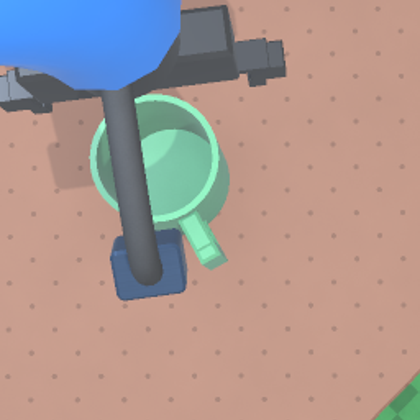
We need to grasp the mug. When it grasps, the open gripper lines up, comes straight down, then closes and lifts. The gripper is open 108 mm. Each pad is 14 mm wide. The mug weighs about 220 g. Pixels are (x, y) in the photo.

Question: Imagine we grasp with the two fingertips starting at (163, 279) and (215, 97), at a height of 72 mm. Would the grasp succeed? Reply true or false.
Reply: true
